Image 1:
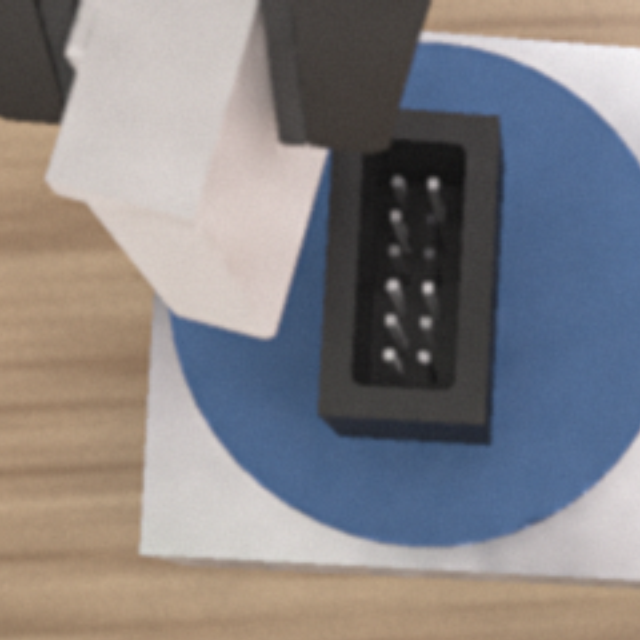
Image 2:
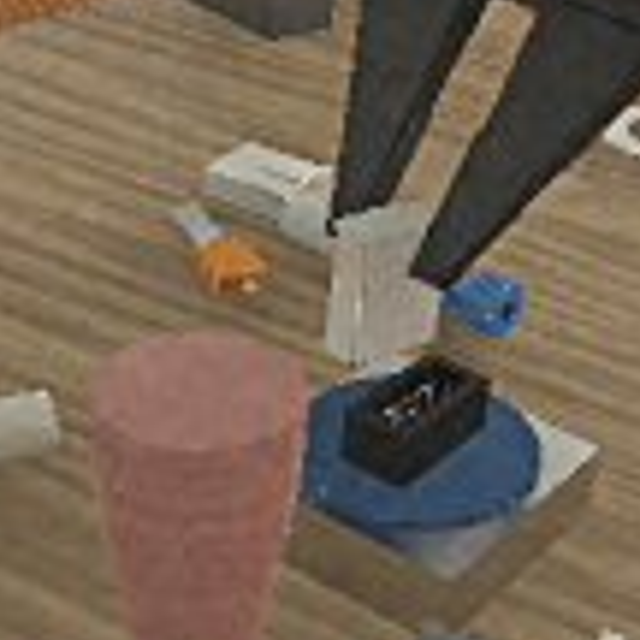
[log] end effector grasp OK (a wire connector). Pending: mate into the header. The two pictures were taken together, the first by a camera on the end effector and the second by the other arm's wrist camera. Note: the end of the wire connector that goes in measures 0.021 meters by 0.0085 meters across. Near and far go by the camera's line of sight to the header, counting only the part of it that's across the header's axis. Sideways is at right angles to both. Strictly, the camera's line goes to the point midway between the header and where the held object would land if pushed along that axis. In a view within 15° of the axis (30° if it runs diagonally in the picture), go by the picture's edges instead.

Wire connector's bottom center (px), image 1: (256, 206)
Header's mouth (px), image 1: (409, 264)
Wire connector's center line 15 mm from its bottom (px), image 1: (213, 117)
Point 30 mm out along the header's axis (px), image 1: (354, 118)
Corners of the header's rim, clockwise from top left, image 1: (362, 135), (467, 143), (455, 391), (350, 385)
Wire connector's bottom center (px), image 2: (379, 343)
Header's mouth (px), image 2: (420, 392)
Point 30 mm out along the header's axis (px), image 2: (435, 251)
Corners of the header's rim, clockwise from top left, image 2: (365, 407), (434, 361), (472, 378), (404, 426)
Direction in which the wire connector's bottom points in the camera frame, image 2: [-0.22, 0.87, 0.45]
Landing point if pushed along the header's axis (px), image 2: (377, 363)
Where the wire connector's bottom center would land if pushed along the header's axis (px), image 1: (268, 224)

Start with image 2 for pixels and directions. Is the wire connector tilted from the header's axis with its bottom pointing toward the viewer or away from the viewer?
Toward

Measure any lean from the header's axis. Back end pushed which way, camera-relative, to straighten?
Toward the camera.

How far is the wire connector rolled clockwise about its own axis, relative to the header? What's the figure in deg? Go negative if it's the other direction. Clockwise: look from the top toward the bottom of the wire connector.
11

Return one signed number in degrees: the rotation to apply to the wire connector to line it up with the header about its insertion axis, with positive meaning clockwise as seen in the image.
-11

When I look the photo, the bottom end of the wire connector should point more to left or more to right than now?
right

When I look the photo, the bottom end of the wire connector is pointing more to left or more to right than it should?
left

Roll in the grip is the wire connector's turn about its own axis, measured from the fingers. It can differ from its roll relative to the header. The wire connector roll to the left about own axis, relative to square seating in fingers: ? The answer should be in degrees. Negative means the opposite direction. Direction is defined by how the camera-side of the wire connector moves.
12

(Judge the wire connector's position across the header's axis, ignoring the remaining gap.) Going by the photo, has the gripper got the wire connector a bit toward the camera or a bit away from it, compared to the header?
A bit away from the camera, 8.8 mm.

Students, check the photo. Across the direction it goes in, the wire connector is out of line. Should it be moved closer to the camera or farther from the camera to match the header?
Closer
